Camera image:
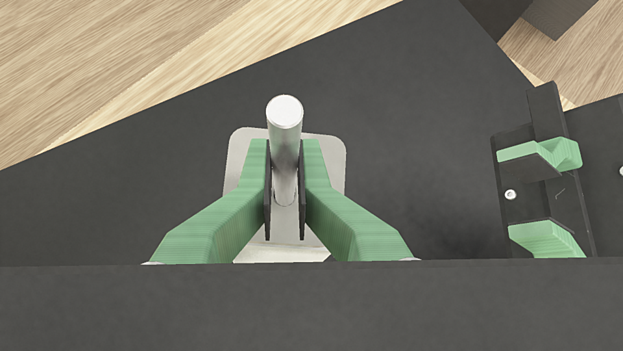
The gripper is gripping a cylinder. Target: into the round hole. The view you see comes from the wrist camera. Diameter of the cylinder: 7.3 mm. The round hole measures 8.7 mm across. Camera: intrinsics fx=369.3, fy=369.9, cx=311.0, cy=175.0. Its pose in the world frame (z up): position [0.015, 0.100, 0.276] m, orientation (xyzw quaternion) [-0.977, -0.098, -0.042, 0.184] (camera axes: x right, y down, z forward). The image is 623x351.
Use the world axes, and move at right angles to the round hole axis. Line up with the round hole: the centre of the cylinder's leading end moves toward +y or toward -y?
+y

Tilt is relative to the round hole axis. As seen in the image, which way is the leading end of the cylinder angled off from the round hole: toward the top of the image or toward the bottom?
bottom

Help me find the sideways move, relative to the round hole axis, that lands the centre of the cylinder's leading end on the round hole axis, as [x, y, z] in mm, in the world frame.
[-0.5, 1.6, 0.2]

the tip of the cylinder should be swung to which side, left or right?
left

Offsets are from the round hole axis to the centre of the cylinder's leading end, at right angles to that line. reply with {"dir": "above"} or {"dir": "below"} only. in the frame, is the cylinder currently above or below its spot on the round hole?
{"dir": "below"}

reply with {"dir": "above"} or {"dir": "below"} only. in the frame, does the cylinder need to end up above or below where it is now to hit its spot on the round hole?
{"dir": "above"}

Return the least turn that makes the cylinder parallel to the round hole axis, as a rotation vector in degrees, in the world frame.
[3, 3, 0]

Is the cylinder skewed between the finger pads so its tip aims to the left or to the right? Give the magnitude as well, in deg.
0°

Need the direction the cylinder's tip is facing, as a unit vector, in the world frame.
[0.03, 0.08, -1.00]

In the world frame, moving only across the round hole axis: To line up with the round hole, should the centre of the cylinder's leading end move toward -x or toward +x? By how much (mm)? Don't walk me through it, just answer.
0.5 mm -x

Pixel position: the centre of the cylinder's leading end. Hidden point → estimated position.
[284, 197]

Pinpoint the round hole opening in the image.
[284, 193]

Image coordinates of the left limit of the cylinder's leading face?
[276, 196]

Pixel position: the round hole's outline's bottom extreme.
[284, 204]

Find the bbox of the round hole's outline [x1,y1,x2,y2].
[273, 182, 295, 204]

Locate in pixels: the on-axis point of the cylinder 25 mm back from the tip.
[284, 179]

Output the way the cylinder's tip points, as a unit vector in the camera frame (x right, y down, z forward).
[-0.07, 0.28, 0.96]

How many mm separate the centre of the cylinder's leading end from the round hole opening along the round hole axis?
Unclear from nearly end-on: roughly 0 to 4 mm. A look from the side would help.

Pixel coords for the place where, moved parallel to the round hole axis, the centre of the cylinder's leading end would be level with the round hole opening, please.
[284, 197]

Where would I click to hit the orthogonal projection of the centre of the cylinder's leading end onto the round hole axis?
[284, 192]

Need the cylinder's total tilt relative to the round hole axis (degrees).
5
